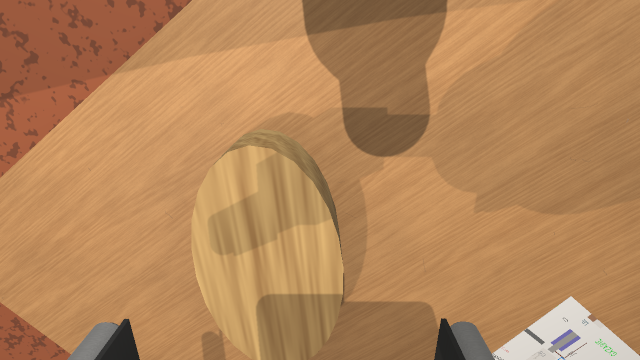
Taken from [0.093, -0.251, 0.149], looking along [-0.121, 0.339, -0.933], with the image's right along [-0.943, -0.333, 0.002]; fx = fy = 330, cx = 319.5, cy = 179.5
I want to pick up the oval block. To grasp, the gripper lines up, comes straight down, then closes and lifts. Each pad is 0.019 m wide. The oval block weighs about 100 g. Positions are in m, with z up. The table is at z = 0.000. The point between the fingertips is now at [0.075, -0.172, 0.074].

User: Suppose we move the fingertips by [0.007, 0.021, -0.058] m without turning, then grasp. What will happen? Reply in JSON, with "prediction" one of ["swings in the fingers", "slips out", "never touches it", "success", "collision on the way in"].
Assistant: {"prediction": "success"}

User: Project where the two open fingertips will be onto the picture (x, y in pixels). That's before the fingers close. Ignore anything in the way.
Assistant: [177, 270] and [363, 269]

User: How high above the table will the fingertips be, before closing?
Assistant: 0.016 m

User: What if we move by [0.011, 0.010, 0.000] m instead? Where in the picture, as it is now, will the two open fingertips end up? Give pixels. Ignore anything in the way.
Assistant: [94, 357] and [388, 357]

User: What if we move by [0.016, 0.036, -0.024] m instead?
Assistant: [114, 345] and [339, 345]
